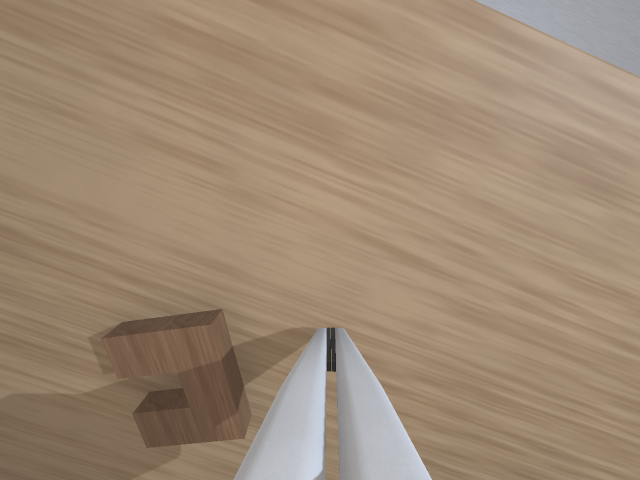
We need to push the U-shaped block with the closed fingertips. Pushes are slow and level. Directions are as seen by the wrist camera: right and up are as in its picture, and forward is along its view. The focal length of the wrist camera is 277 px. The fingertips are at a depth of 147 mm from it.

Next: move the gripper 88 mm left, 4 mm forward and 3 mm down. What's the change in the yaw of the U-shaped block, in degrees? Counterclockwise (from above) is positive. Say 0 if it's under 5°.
33

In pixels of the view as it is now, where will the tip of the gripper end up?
[168, 335]

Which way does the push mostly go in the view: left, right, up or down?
left

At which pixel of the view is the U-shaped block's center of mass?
[188, 379]

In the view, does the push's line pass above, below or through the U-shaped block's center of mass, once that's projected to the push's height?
Above it
